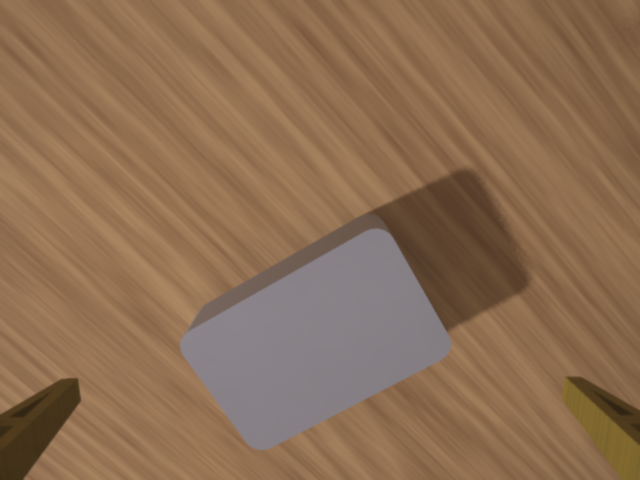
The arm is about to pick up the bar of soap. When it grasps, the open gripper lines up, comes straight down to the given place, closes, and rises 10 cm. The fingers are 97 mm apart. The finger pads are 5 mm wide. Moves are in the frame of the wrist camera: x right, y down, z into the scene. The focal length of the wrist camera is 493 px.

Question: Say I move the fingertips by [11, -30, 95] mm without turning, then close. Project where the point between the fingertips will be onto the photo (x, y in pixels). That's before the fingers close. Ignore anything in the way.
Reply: [348, 238]

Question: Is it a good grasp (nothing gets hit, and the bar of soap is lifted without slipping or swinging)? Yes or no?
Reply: No
